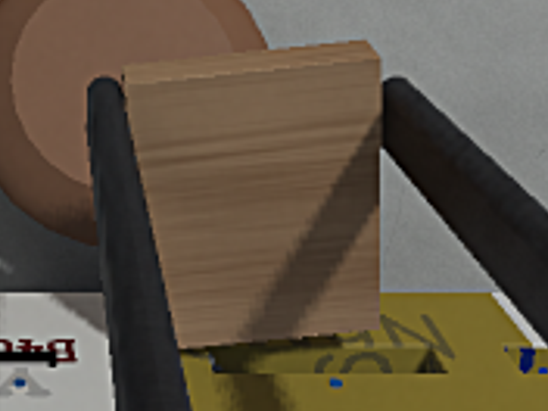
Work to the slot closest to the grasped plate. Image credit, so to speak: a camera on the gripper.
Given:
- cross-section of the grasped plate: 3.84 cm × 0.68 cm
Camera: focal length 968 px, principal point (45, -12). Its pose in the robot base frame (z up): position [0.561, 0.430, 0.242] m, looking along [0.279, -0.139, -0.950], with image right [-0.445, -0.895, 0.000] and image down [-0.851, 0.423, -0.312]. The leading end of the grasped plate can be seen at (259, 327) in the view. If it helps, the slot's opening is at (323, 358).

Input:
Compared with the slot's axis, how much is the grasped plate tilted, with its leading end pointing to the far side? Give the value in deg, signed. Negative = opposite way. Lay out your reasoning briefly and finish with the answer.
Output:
If it were straight, the grasped plate would be seen about 57° from end-on
It's seen about 50° from end-on
Its back end leans 57 - 50 = 7° to the near side, so its leading end points to the far side
=> 7
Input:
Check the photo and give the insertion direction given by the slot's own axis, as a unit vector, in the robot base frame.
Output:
[-0.76, 0.38, -0.53]
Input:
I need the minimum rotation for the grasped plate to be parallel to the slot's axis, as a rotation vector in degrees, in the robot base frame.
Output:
[6, 4, -6]
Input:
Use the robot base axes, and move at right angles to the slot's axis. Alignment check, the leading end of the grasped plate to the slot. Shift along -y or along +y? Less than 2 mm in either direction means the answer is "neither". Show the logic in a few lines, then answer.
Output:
Move right ≈ 10.9 mm, along [-0.56, -0.79, 0.23]
Move to the far side ≈ 2.9 mm, along [0.34, -0.48, -0.81]
y: 10.9 × -0.79 + 2.9 × -0.48 = -10.0 mm
=> -y
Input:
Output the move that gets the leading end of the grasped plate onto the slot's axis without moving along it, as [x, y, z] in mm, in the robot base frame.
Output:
[-5.1, -10.0, 0.2]
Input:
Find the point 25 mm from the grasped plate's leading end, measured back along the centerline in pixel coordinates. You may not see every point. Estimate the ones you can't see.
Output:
(254, 202)
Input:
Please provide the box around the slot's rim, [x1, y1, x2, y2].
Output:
[206, 345, 446, 372]
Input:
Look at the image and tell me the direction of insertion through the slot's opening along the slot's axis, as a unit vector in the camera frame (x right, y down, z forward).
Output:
[0.00, 0.97, 0.24]
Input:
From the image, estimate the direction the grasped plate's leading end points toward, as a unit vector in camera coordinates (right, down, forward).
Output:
[0.11, 0.93, 0.34]
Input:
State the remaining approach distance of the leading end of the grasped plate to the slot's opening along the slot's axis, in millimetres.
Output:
5.8 mm
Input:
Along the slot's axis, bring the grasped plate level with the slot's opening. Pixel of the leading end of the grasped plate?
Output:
(258, 357)
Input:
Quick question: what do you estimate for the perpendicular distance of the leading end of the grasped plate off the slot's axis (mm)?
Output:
11.3
